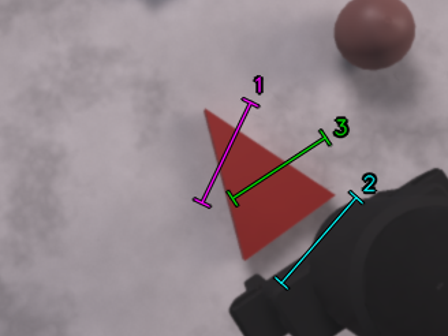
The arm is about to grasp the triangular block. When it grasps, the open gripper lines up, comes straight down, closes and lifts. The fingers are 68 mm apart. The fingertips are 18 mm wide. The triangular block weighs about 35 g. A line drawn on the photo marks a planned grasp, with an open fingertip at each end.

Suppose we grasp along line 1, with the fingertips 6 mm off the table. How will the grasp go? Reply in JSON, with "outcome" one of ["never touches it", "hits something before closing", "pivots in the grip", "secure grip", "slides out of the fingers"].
{"outcome": "secure grip"}
